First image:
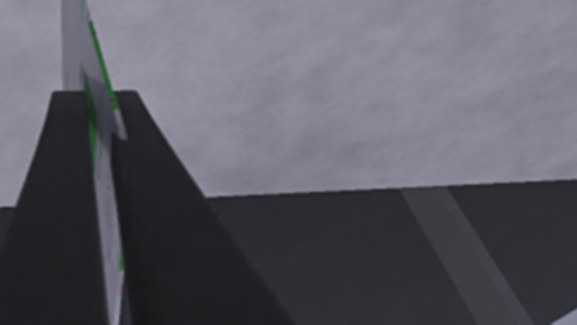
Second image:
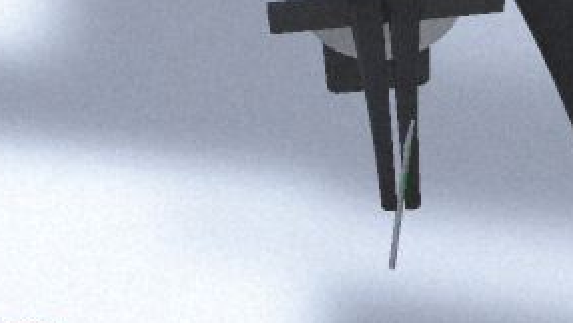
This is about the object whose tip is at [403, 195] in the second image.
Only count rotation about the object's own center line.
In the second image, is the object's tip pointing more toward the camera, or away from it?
toward

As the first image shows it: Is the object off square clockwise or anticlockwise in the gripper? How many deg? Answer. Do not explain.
10 degrees anticlockwise

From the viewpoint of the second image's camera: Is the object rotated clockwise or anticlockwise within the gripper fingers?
clockwise

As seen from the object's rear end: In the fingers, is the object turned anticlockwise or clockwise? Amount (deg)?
10 degrees anticlockwise
